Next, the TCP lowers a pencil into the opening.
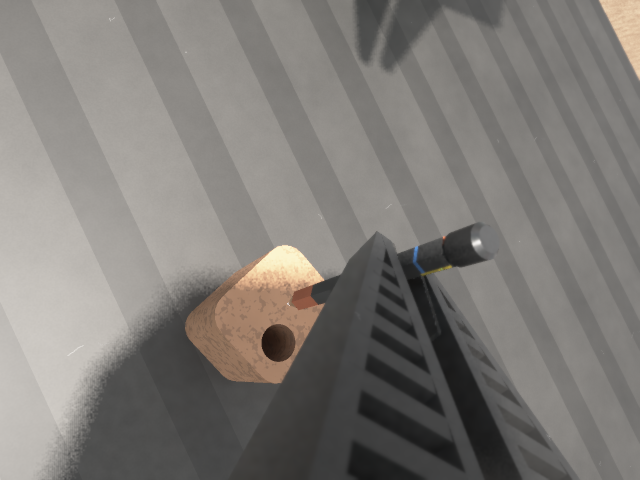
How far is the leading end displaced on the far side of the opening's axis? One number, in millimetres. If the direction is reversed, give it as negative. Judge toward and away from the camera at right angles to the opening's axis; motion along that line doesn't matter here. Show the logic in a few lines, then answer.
Leading end at (288, 303), opening at (278, 342)
Gap along the axis ≈ 9.4 mm
Pushed straight in, it lands at (277, 307)
Its miss has a component of 5.7 px to the far side
Scale that way ≈ 2.56 px/mm
Offset = 5.7 / 2.56 = 2.2 mm
Answer: 2.2

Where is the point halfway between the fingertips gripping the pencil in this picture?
(391, 265)

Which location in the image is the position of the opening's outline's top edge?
(275, 324)

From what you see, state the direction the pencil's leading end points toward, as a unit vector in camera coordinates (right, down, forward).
[-0.47, 0.26, 0.84]

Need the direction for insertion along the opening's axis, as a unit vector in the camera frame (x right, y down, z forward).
[-0.48, 0.25, 0.84]

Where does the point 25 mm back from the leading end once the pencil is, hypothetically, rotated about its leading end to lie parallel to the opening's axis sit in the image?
(323, 293)
